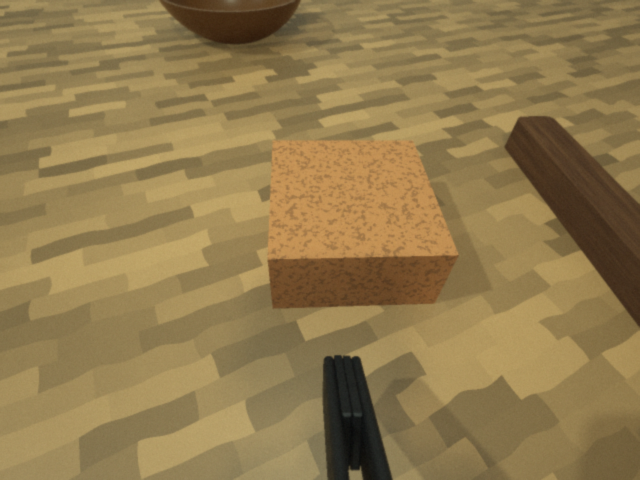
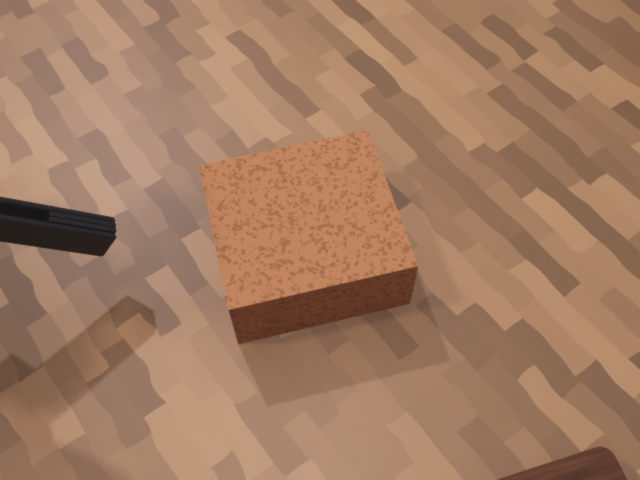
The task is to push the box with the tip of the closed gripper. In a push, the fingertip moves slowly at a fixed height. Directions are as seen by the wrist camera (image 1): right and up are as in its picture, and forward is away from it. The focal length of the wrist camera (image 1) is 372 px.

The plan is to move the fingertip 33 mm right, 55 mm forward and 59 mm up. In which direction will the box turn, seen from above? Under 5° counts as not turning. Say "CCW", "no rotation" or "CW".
CCW

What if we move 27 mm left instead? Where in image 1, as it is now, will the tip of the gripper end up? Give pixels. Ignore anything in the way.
[254, 378]

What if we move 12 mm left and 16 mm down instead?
[302, 429]
